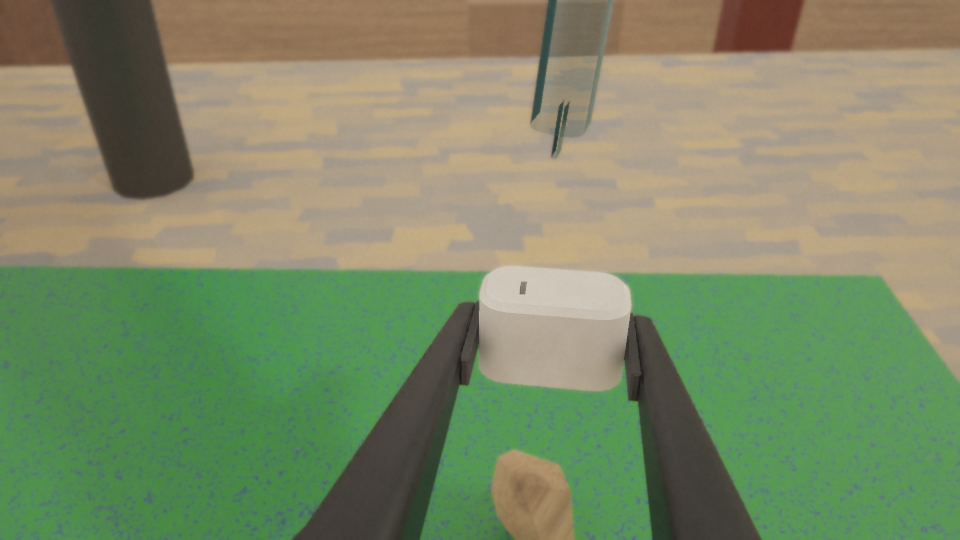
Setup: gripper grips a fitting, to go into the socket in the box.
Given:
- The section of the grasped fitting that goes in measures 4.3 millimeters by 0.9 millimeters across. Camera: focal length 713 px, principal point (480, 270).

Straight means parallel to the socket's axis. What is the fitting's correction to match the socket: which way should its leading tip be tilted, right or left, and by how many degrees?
Right, 5 degrees
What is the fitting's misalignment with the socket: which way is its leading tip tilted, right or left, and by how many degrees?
Left, 5 degrees
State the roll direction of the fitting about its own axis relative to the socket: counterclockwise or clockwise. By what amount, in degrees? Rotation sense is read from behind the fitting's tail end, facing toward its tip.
clockwise, 10°
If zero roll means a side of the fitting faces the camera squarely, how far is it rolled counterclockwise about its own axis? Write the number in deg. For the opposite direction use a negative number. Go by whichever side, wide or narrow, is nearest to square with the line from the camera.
-8
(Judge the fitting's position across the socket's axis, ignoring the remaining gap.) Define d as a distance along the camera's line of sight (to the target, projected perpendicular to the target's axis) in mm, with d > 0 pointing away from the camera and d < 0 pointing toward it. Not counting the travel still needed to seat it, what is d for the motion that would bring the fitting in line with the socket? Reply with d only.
3
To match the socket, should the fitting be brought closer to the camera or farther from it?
Farther
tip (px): (556, 154)
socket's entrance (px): (523, 287)
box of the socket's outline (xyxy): [518, 281, 527, 294]
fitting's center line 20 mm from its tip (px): (578, 18)
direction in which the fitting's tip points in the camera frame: [-0.10, 0.86, 0.50]
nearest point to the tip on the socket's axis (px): (530, 146)
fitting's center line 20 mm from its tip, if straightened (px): (565, 17)
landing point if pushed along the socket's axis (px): (546, 298)
